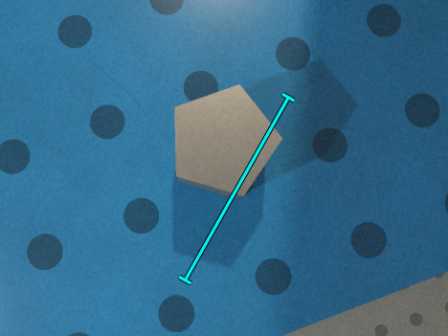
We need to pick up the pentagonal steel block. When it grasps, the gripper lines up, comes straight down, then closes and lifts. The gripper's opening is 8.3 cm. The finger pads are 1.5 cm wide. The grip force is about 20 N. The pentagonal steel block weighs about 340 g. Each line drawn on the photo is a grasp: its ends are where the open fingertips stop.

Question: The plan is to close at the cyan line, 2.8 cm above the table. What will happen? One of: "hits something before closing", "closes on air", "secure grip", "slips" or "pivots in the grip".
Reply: secure grip
